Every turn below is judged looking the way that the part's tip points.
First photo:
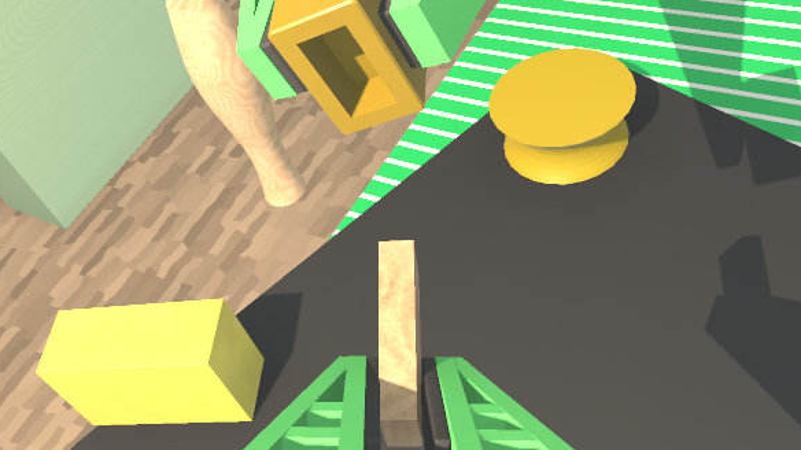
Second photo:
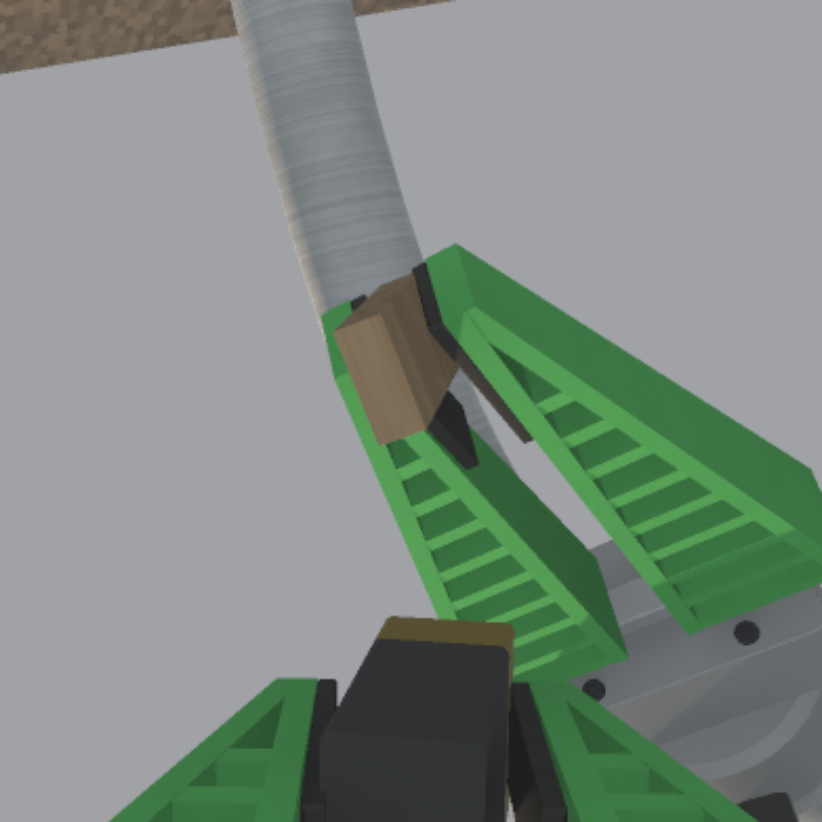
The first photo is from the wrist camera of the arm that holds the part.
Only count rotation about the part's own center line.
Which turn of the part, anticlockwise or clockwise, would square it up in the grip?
Clockwise
